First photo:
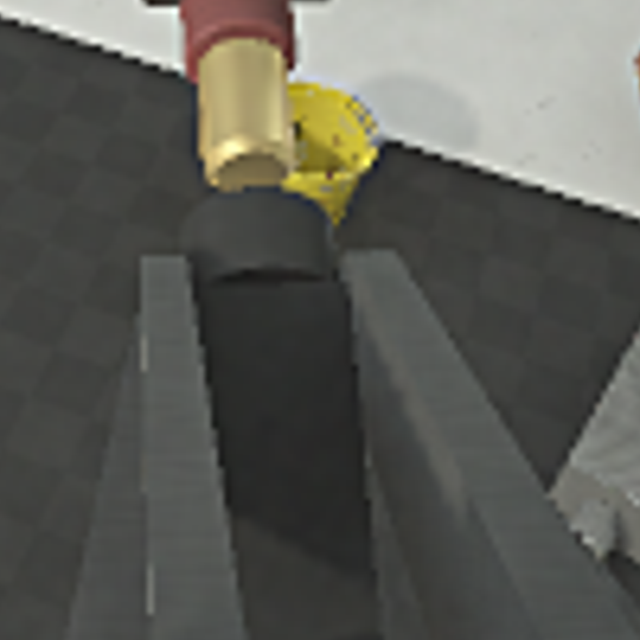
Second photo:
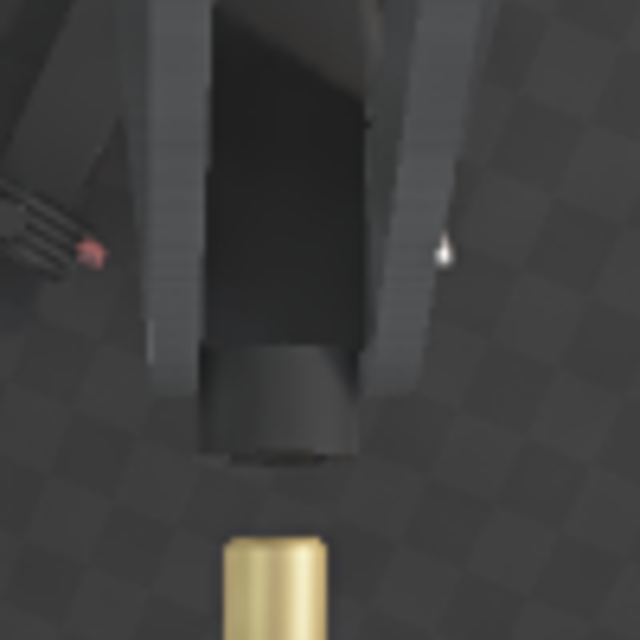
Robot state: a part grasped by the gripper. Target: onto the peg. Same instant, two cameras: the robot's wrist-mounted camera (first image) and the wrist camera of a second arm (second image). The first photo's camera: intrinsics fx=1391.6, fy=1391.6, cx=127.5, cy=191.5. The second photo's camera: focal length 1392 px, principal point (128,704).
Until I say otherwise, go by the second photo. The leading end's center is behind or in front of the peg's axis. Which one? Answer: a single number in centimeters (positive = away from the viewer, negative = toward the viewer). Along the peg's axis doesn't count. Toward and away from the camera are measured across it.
0.00

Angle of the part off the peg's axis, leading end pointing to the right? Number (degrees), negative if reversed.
0.0
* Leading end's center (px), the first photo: (256,229)
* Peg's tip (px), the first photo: (251,174)
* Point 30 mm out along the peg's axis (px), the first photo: (270,392)
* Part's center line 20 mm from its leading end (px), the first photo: (269,378)
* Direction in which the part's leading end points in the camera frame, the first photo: [-0.02, -0.80, 0.60]
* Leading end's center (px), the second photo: (275,460)
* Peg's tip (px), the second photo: (275,536)
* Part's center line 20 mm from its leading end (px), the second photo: (278,273)
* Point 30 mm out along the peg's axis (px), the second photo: (278,257)
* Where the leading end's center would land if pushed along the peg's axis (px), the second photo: (275,536)
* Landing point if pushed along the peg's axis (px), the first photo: (251,174)

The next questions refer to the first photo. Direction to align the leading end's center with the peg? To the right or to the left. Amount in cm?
0.00 cm
